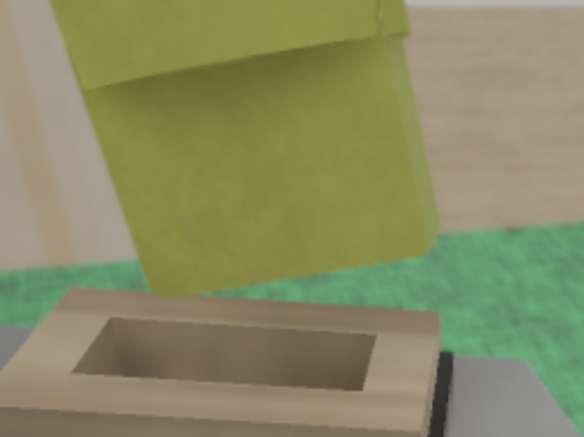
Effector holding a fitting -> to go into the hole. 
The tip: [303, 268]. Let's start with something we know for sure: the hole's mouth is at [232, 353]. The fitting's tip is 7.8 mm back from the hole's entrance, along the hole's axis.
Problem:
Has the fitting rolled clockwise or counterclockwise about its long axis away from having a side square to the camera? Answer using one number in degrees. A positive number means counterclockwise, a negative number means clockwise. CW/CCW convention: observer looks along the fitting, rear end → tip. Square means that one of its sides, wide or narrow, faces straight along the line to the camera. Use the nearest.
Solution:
-17
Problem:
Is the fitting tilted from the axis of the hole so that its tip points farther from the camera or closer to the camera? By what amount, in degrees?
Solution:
Closer, 18°
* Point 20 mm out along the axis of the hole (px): [189, 89]
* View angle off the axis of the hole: 61°
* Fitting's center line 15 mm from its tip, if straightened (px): [283, 53]
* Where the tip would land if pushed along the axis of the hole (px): [312, 358]
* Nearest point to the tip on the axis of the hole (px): [217, 262]
